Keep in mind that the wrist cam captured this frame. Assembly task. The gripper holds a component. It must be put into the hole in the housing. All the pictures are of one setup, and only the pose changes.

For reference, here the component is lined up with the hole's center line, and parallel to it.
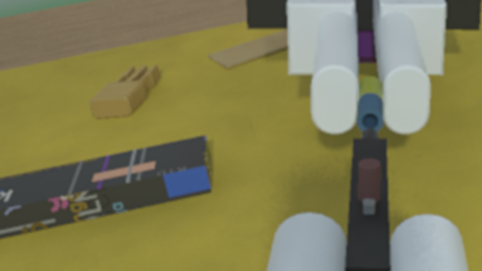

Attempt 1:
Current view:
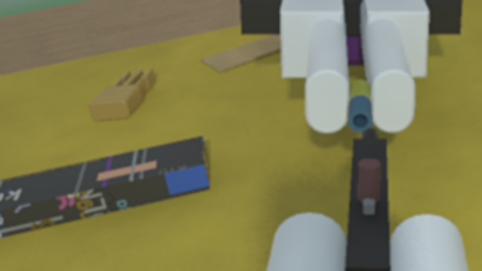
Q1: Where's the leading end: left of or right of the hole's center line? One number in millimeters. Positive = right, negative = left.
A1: +3
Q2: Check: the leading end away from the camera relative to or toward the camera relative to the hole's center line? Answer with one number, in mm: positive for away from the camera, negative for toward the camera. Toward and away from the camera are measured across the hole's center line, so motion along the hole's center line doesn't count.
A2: -8

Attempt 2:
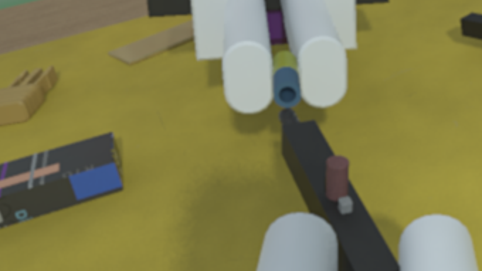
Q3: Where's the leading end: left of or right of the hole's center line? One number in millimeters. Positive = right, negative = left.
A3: -1
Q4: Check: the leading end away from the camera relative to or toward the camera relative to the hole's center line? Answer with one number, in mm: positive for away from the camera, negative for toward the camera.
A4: +1

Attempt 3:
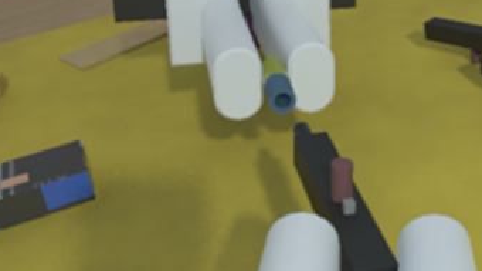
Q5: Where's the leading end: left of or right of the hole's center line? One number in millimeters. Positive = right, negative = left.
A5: +2
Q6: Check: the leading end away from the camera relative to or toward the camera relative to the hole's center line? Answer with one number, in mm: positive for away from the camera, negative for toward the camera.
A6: +4

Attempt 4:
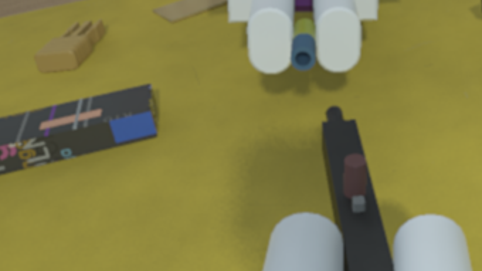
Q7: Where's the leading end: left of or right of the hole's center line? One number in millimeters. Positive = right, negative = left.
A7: +9
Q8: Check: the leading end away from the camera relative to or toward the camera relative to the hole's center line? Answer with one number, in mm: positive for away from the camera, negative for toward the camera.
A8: +3

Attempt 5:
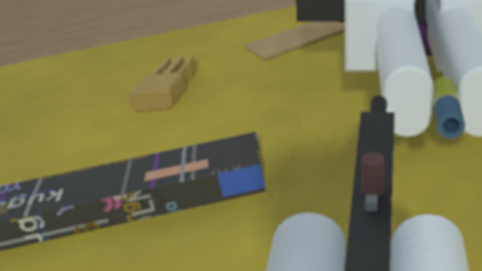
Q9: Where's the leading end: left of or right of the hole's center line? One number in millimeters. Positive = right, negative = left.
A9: -17
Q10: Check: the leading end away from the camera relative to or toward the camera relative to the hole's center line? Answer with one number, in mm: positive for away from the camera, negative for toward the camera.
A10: -10
